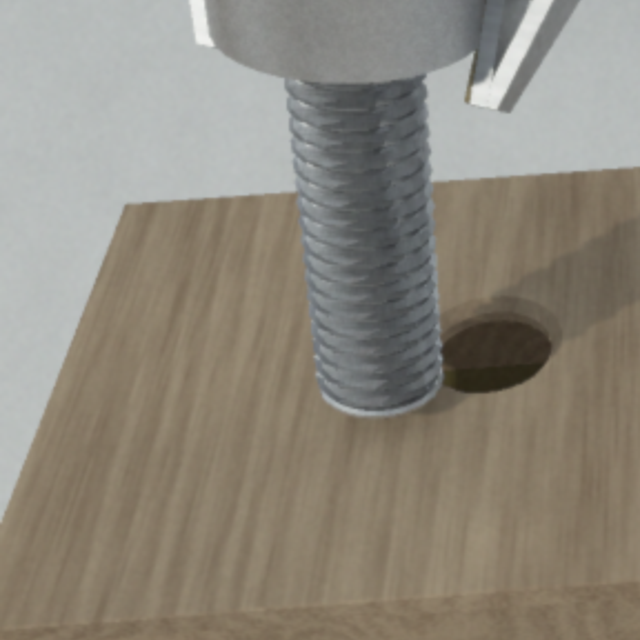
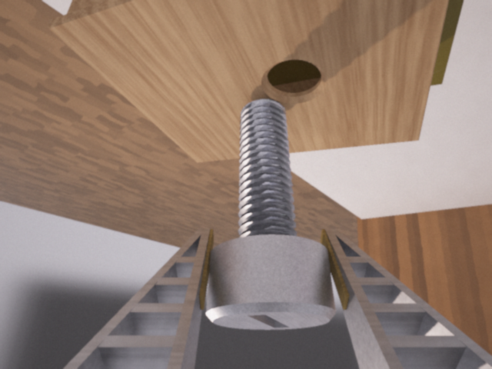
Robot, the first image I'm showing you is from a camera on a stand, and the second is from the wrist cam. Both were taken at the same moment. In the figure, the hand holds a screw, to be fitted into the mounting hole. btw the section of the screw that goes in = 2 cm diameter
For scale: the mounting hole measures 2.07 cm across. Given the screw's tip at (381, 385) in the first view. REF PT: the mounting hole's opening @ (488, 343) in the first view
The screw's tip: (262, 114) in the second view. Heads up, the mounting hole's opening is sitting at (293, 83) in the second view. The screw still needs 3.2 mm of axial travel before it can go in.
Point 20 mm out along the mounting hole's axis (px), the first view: (467, 250)
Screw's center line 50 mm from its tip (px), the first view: (358, 104)
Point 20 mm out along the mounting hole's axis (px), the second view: (291, 128)
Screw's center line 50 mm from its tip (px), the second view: (266, 221)
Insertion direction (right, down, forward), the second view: [0.08, -0.92, 0.38]
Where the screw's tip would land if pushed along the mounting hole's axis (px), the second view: (263, 108)
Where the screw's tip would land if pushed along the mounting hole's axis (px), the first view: (385, 399)

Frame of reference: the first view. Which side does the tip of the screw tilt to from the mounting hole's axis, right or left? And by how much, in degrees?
Left, 9°

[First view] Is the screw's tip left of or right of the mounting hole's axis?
Left

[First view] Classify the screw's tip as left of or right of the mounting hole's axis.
Left

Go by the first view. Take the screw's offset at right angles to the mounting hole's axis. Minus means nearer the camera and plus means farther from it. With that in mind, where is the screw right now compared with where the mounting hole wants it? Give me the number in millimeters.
-7.4 mm

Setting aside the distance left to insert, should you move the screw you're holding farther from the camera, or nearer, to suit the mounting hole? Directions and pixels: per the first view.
Farther

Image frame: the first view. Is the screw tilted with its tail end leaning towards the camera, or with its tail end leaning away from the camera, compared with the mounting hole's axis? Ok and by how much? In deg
Away, 4°

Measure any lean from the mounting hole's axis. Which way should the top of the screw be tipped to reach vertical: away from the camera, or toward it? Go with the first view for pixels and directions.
toward
